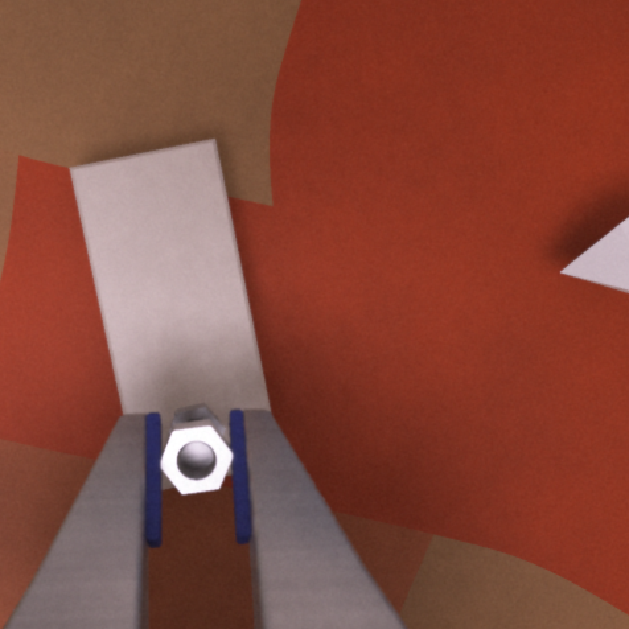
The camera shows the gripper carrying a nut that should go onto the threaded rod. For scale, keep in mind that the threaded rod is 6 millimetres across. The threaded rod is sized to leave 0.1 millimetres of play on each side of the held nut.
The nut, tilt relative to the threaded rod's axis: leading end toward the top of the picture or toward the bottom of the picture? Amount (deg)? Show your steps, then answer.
Leading end at [196, 450]
10 mm back along its center line: [196, 470]
If it were straight, that would be at [196, 468]
The difference has a component of 2.7 px toward the bottom of the picture
At about 6.92 px/mm, that's 2.7 / 6.92 = 0.4 mm
Its rear end leans asin(0.4 / 10) = 2° that way, so its leading end points toward the top of the picture
Answer: 2 degrees up
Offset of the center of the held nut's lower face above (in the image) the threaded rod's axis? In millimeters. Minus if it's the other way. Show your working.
Leading end at [196, 450], threaded rod at [196, 458]
Gap along the axis ≈ 1.6 mm
Pushed straight on, it lands at [195, 448]
Its miss has a component of 10.5 px toward the top of the picture
Scale that way ≈ 6.17 px/mm
Offset = 10.5 / 6.17 = 1.7 mm
Answer: 1.7
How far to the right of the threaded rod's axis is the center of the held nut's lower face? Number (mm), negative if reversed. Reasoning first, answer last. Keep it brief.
Leading end at [196, 450], threaded rod at [196, 458]
Gap along the axis ≈ 1.6 mm
Pushed straight on, it lands at [195, 448]
Its miss has a component of 0.8 px to the left
Scale that way ≈ 6.25 px/mm
Offset = 0.8 / 6.25 = 0.1 mm
Answer: -0.1
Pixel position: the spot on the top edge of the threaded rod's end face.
[196, 440]
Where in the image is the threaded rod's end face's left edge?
[178, 458]
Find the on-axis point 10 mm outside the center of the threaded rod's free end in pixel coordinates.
[197, 476]
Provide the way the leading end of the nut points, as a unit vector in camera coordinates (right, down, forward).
[-0.05, -0.09, 0.99]
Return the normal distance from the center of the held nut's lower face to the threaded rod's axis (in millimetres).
1.7
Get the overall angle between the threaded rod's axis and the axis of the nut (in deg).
2
